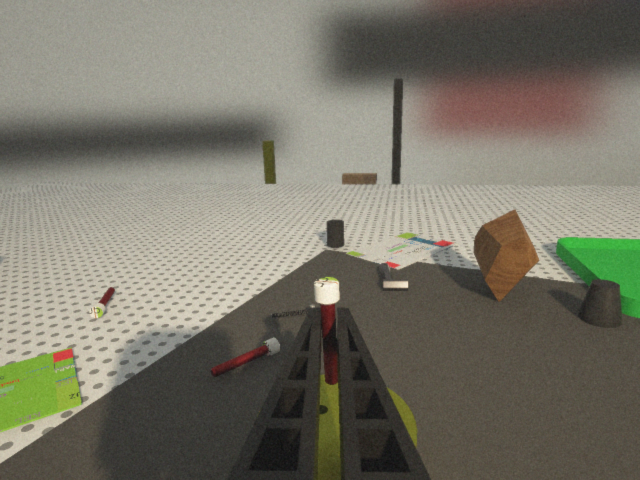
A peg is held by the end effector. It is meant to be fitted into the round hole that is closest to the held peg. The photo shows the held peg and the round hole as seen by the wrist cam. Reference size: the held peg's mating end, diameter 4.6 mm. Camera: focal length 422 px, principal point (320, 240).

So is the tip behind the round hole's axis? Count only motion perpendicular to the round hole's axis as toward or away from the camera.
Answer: no
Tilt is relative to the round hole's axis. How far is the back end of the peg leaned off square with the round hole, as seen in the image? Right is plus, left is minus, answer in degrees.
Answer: -2°
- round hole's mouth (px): (321, 409)
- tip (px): (332, 382)
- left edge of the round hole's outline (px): (314, 409)
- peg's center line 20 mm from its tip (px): (328, 326)
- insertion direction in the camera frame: [0.03, 0.96, 0.29]
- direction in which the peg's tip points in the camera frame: [0.06, 0.96, 0.27]
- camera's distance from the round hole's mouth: 15.6 cm
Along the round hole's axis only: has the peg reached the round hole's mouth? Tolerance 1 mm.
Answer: no
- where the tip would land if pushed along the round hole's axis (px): (332, 416)
